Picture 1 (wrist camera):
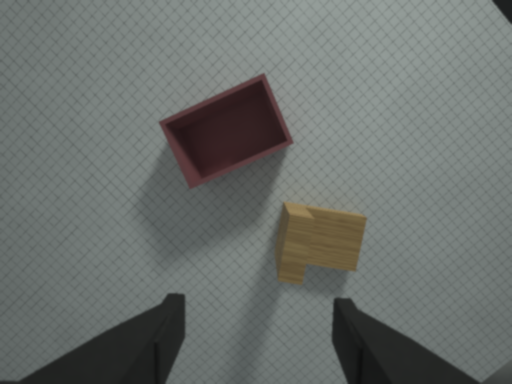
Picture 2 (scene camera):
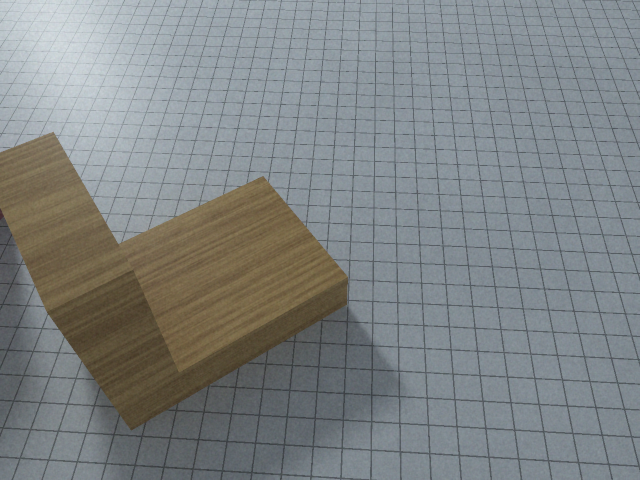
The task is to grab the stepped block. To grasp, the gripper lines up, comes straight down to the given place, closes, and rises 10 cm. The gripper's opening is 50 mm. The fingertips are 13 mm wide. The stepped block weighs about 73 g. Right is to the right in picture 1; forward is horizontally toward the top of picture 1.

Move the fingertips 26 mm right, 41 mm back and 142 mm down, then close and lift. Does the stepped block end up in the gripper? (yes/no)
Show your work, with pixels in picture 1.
Open fingertips: (262, 271) and (321, 272)
Their height above the table: 49 mm
Way in: clear.
The fingers overlap it by 18 mm from their tips.
Width at the pads: 19 mm
Once gripped, the pads press on it head-on.
Weight: about 73 g
Center of mass: (308, 237), 29 mm horizontally from the middle of where it's gripped
The pads can hold that.
Answer: yes
